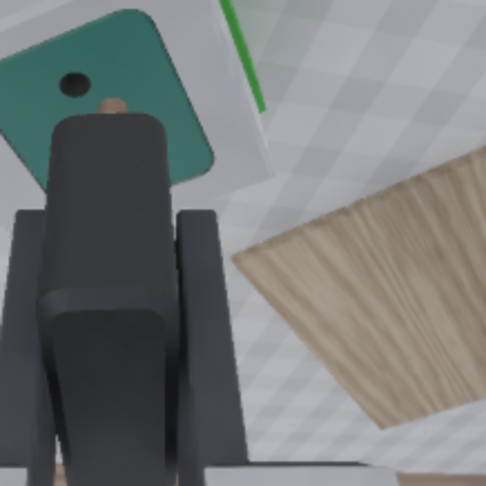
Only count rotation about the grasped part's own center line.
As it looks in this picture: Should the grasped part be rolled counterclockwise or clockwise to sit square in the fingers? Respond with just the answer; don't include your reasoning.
clockwise
